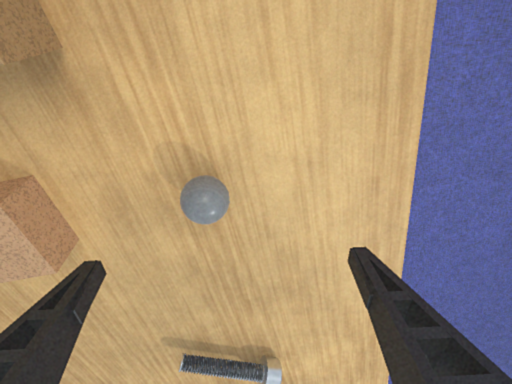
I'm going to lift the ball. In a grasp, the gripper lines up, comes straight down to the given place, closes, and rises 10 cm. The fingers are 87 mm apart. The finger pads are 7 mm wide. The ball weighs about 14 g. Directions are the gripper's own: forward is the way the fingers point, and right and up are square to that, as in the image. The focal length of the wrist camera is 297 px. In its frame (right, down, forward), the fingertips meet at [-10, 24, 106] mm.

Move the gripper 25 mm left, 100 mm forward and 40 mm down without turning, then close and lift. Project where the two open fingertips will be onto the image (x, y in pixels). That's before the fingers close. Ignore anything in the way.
[141, 200] and [263, 194]

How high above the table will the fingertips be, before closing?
21 mm

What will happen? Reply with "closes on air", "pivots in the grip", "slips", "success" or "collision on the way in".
success

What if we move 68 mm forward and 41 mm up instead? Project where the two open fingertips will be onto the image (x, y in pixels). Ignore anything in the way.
[133, 95] and [317, 87]

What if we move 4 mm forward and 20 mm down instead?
[124, 293] and [338, 281]

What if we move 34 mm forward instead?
[133, 209] and [326, 199]
